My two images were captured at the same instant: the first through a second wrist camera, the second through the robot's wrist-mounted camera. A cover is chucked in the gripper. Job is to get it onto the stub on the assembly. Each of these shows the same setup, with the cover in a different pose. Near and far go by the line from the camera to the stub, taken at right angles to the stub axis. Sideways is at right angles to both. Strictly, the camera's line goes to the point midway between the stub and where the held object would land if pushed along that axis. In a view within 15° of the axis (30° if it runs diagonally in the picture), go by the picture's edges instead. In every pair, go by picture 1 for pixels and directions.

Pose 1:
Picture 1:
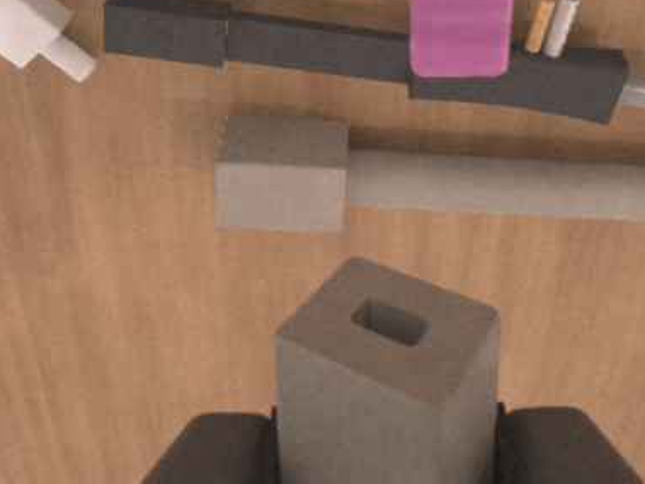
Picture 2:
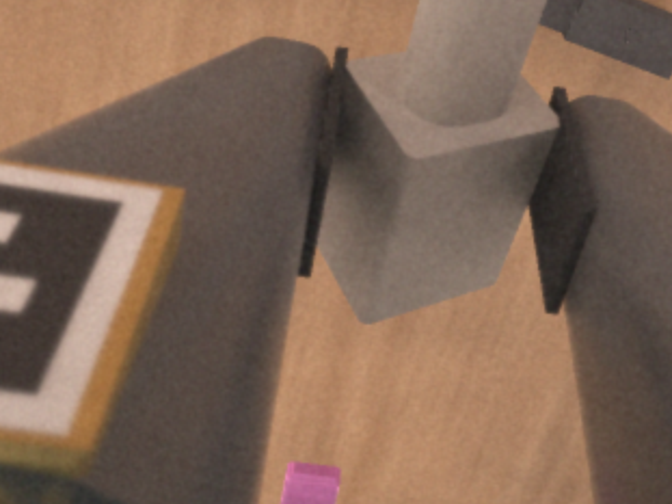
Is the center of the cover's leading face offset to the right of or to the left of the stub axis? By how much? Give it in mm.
left, 4.7 mm

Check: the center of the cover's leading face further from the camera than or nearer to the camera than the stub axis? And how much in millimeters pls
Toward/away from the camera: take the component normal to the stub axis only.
further, 2.1 mm

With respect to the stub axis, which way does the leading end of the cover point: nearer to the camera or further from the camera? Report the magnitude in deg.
further, 13.6°

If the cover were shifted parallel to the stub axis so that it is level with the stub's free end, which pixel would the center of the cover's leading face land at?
(386, 49)

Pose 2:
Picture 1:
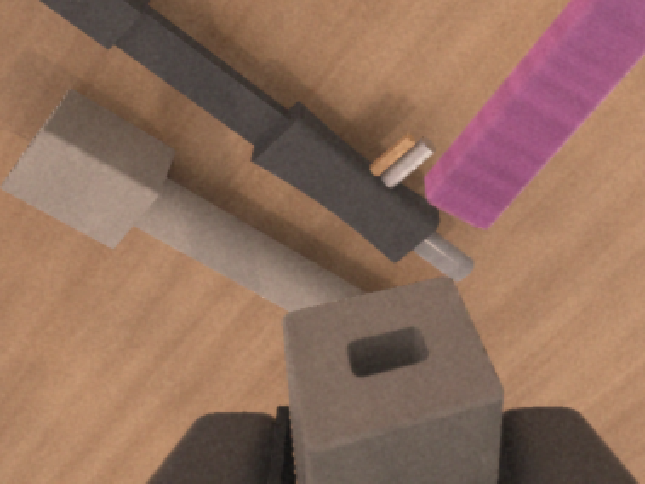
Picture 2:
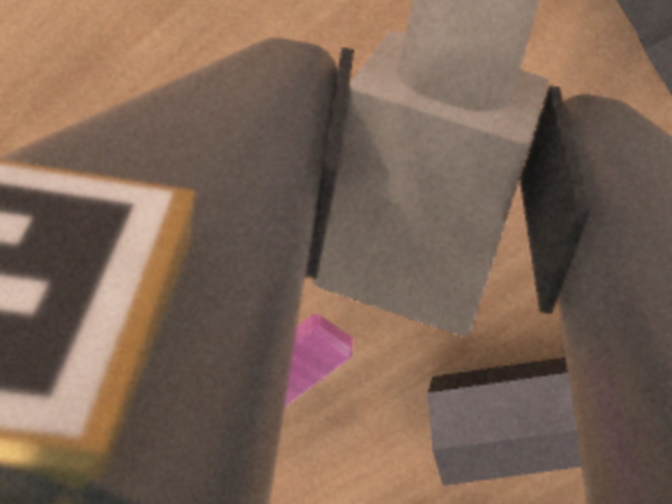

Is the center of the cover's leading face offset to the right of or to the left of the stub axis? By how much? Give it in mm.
right, 3.6 mm

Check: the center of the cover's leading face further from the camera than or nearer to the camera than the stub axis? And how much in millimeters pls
nearer, 1.2 mm

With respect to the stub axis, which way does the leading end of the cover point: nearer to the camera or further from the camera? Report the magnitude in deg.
nearer, 20.1°

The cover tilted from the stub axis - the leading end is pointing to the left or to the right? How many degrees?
left, 27.7°

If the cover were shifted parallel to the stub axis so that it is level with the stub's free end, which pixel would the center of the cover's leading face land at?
(480, 248)

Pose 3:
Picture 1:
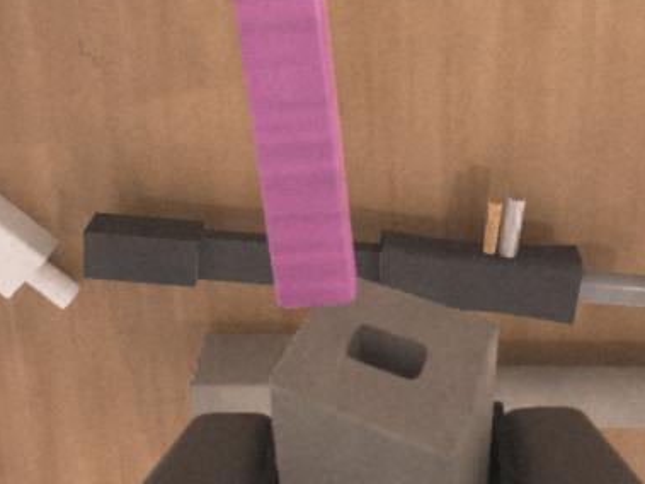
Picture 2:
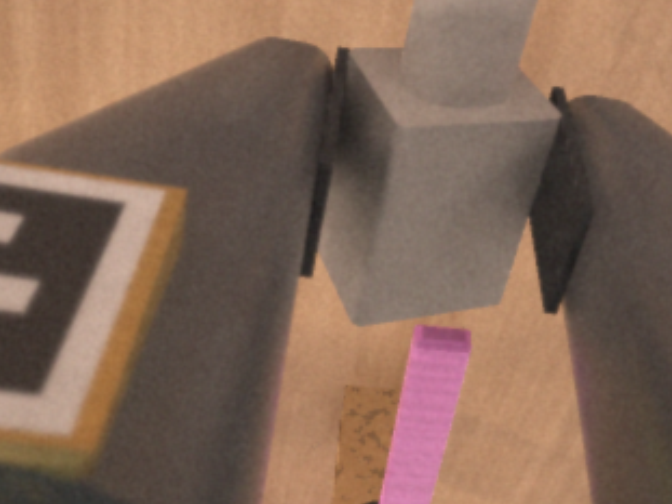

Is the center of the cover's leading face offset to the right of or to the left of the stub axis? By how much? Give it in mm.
right, 4.9 mm

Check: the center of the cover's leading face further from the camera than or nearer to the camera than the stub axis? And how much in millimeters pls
further, 1.2 mm

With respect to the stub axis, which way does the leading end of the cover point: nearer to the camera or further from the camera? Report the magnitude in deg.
nearer, 9.5°

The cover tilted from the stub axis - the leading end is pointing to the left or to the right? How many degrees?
right, 3.0°

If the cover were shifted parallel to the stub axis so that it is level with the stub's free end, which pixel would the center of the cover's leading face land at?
(380, 279)

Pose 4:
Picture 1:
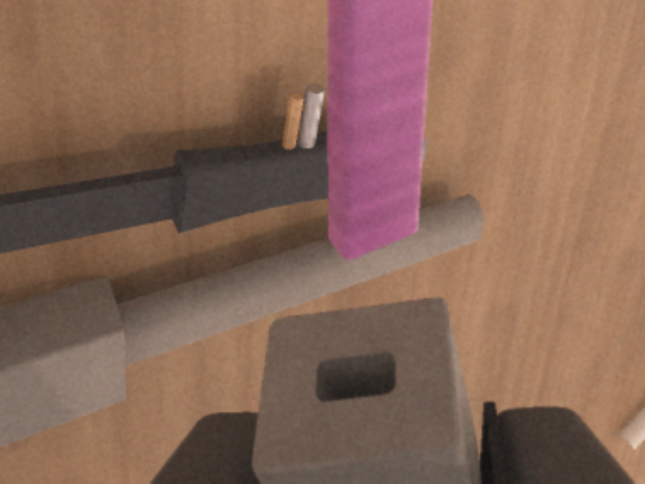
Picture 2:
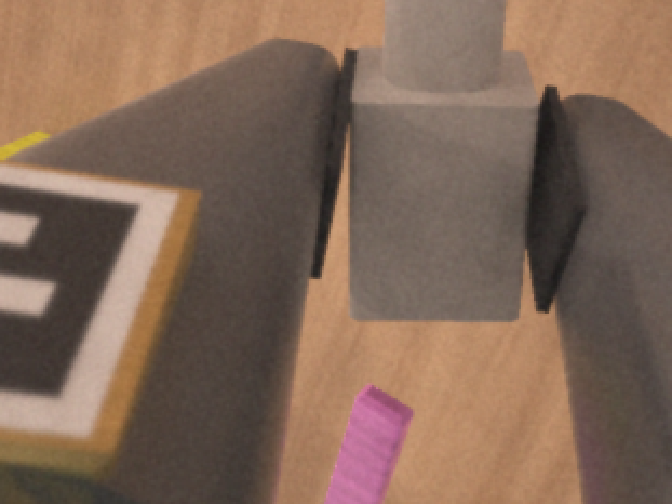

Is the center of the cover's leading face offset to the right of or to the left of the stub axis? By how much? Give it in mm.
left, 1.0 mm

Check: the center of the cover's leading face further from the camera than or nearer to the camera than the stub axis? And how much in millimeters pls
further, 1.1 mm

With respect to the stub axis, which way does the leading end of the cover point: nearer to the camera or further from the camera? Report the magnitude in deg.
nearer, 5.6°

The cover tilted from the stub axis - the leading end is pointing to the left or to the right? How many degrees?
left, 12.0°

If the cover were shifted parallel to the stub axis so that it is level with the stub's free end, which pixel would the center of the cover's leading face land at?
(358, 228)

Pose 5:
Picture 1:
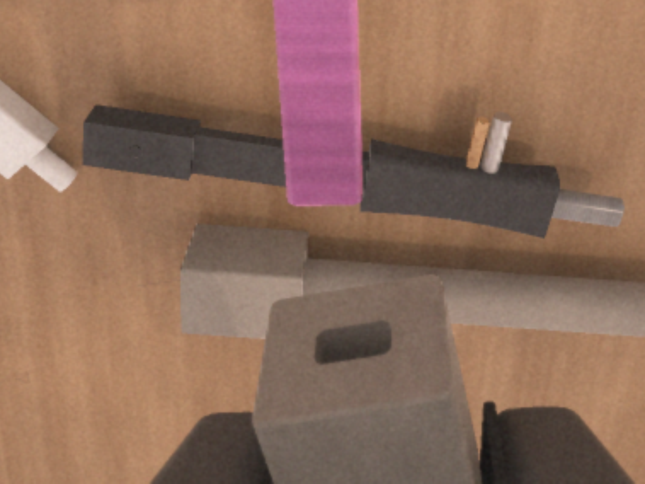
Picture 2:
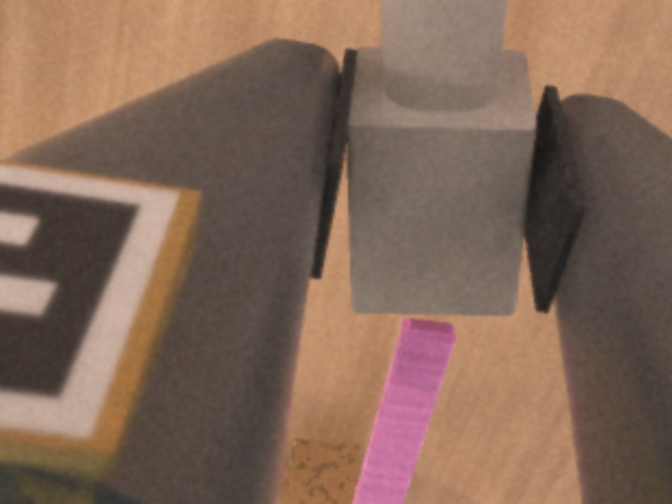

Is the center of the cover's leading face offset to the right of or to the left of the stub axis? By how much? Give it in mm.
right, 1.7 mm

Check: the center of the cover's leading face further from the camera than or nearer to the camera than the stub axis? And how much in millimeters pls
nearer, 3.8 mm

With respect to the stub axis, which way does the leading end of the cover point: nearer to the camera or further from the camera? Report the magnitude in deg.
further, 1.6°

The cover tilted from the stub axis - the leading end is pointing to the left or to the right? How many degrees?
left, 10.4°

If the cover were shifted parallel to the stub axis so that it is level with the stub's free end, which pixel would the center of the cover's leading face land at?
(349, 230)

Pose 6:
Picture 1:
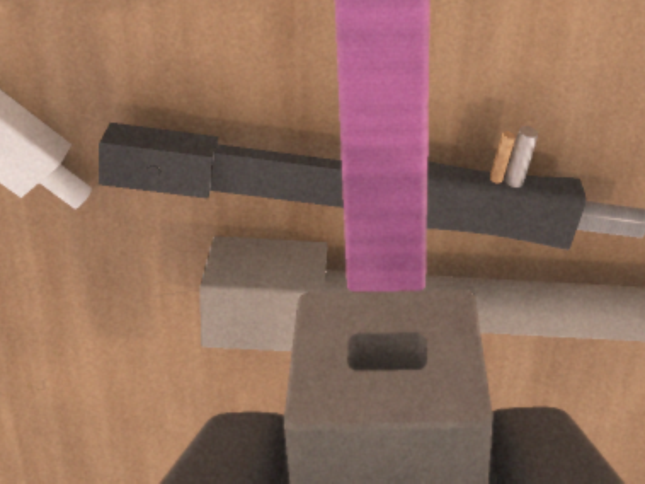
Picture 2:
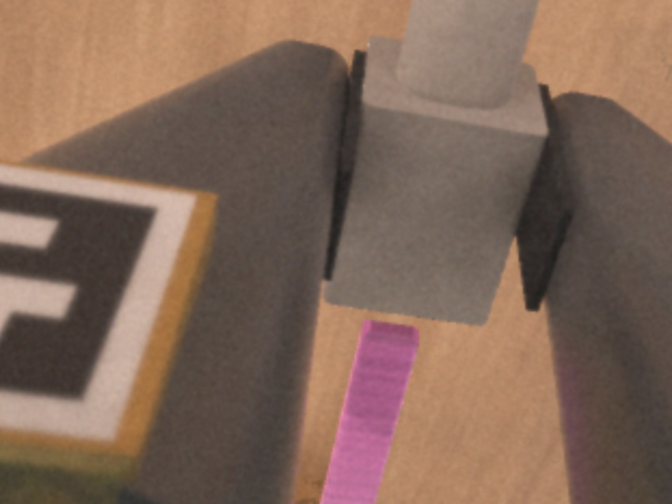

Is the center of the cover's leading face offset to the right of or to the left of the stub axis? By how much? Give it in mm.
0.0 mm

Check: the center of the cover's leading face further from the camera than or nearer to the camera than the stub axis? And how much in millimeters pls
0.0 mm

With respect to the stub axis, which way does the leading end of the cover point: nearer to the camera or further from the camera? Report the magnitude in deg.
0.0°

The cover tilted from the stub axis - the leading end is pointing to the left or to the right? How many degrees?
0.0°

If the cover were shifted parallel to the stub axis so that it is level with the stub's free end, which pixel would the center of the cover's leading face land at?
(386, 282)
